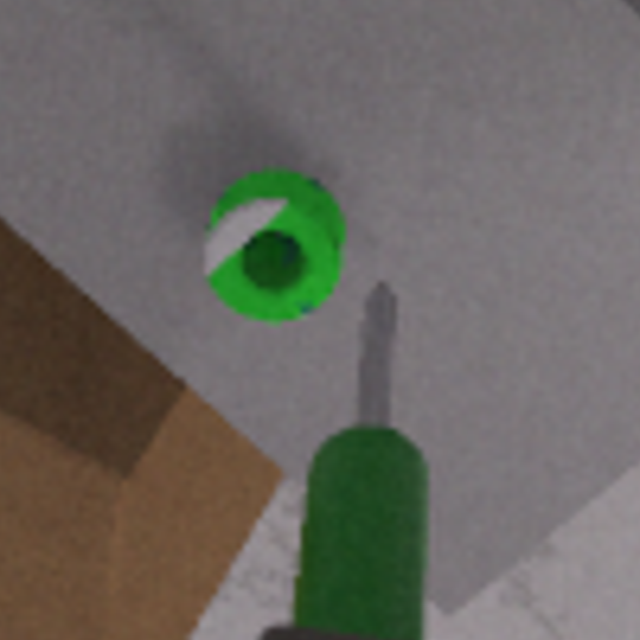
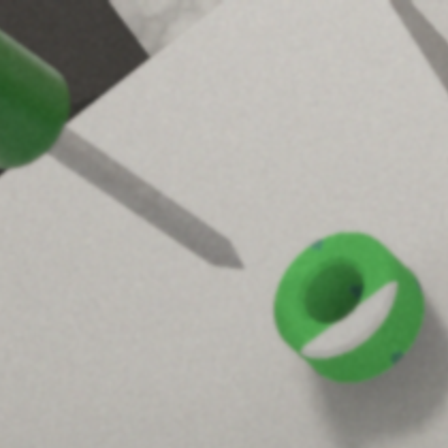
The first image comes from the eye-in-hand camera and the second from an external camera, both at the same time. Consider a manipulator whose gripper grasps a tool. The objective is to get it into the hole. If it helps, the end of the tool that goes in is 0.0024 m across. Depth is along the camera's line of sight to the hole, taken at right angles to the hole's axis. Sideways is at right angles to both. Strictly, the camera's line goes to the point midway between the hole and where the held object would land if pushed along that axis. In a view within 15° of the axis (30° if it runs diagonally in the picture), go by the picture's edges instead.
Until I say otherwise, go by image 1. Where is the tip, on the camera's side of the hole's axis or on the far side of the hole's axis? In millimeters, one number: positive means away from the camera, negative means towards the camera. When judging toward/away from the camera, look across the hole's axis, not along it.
1
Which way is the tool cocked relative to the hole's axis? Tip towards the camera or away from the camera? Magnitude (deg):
5 degrees away
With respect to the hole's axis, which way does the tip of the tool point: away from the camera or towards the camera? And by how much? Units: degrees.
5 degrees away
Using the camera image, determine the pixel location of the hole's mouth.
(272, 263)
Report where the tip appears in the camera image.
(382, 282)
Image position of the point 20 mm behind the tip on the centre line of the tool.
(373, 406)
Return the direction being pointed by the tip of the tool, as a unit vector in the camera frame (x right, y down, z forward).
[-0.03, -0.20, 0.98]
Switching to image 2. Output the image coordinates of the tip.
(243, 268)
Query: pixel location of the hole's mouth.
(331, 291)
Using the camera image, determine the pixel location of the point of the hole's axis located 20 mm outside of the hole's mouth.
(200, 170)
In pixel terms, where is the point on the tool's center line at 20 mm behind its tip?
(101, 170)
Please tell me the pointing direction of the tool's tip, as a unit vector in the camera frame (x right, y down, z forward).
[0.55, 0.27, 0.79]
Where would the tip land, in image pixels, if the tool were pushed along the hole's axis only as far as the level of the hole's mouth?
(244, 269)
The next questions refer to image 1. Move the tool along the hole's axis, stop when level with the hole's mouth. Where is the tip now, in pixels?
(382, 281)
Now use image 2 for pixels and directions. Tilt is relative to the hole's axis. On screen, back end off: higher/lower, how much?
Lower, 5°
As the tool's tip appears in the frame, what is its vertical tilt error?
Tip tilted up
